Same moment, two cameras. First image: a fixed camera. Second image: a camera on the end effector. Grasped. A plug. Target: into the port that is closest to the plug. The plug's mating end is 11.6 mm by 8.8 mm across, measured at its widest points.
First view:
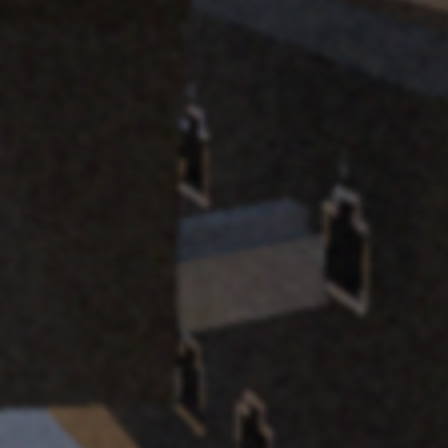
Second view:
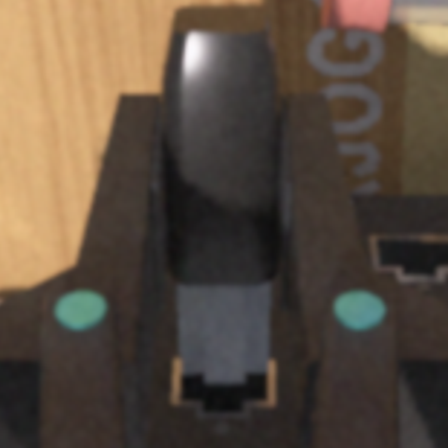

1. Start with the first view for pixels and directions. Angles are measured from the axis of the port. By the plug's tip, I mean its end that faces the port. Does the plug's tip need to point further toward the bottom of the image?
Yes

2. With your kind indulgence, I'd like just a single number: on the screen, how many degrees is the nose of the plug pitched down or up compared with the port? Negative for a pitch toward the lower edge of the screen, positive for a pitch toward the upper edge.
+9°

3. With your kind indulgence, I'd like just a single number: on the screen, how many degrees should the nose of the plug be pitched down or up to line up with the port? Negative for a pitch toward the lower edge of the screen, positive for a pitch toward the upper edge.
-9°
